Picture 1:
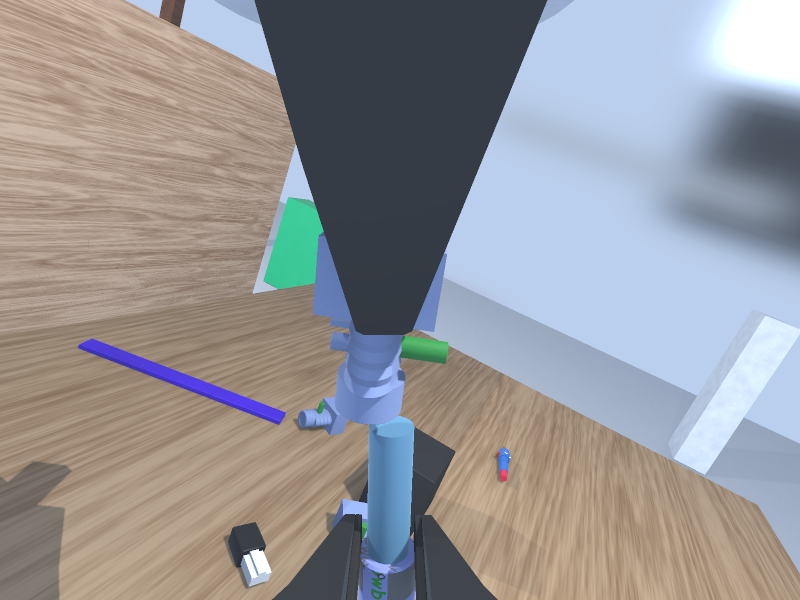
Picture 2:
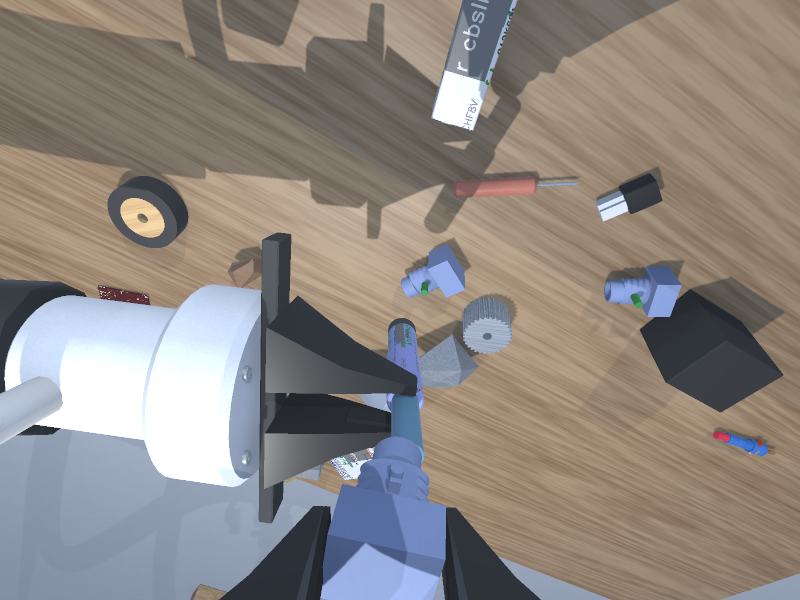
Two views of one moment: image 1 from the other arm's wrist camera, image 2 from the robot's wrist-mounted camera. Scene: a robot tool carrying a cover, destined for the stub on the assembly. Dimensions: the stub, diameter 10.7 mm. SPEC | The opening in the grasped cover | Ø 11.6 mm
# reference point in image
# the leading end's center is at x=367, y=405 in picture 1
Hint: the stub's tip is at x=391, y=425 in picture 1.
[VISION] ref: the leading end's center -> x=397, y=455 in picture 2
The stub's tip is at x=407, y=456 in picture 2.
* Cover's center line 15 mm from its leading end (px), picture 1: x=375, y=345
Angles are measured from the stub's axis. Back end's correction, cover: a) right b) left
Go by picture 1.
b
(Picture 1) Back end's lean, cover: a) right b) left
a
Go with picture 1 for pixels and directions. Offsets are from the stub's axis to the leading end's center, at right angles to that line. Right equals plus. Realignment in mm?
5.5 mm
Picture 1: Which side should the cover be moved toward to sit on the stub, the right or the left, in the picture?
right
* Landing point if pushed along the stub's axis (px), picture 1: x=367, y=433
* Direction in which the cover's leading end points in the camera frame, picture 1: [-0.13, 0.94, 0.32]
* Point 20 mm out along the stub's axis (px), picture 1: x=393, y=344
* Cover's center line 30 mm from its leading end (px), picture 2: x=384, y=542
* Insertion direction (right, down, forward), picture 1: [-0.03, 0.98, 0.22]
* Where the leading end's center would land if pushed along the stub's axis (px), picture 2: x=397, y=441
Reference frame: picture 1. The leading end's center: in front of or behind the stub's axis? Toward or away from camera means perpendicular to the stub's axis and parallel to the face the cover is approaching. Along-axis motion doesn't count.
In front
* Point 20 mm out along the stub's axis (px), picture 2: x=409, y=502
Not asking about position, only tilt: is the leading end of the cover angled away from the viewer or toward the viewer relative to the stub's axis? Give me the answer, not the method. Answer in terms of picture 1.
Away
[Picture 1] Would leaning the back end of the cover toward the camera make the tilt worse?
Yes
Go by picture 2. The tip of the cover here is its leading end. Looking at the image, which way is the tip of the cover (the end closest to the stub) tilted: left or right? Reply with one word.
right
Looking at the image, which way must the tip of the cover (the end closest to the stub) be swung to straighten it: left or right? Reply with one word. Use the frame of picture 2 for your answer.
left
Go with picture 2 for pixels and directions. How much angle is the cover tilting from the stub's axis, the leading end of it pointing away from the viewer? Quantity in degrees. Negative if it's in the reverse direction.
-5
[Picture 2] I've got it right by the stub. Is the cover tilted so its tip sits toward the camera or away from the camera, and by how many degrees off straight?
Tip toward the camera, 5°
